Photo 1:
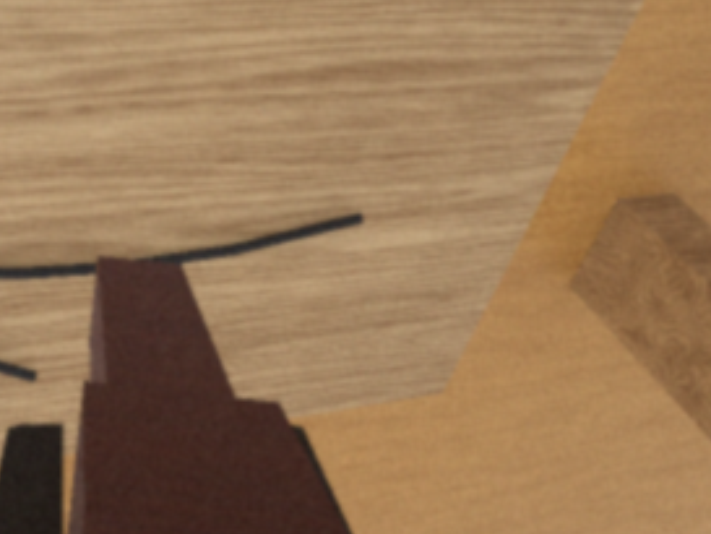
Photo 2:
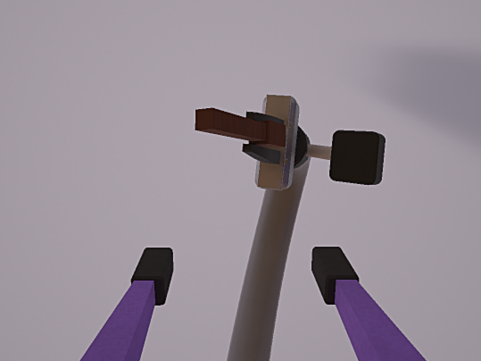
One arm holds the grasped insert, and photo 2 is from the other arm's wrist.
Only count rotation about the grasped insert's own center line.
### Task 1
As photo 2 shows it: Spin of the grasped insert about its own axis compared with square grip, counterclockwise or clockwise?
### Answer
counterclockwise
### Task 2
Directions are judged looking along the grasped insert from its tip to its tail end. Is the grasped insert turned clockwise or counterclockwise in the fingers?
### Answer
counterclockwise
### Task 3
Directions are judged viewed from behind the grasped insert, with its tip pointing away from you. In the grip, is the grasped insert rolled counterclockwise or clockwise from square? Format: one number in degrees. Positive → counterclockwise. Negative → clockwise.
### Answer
-6
